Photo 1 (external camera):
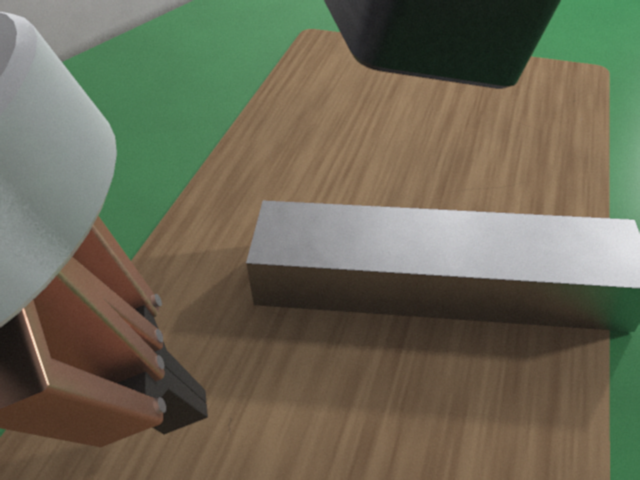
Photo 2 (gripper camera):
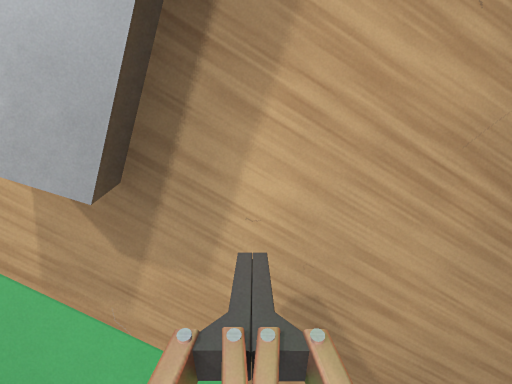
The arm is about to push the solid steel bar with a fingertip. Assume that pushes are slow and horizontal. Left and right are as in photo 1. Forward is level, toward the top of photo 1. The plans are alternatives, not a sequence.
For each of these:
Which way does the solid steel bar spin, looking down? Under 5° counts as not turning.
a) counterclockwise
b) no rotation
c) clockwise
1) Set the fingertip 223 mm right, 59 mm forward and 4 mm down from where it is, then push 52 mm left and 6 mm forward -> b
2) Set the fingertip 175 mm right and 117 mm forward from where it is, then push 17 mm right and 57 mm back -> c
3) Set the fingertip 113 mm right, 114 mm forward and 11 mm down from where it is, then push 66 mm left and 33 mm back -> a
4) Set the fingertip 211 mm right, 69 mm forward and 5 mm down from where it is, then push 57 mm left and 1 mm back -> b
